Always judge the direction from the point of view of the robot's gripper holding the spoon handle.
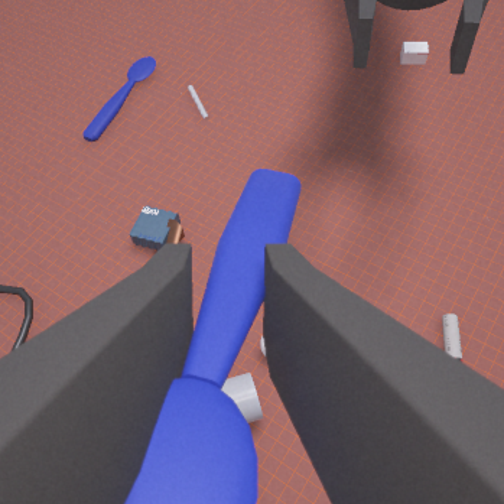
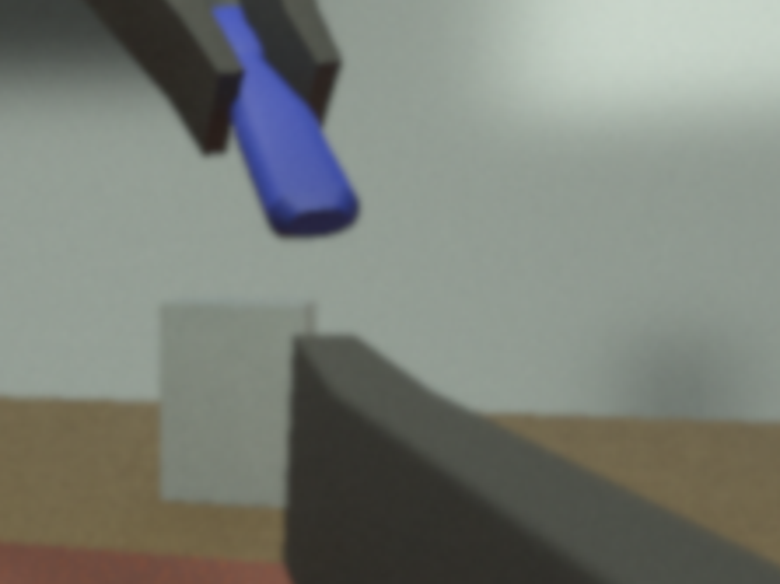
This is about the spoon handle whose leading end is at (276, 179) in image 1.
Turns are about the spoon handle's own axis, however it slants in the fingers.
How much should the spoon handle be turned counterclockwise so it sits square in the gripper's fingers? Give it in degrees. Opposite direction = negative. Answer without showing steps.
+7

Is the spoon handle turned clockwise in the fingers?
yes
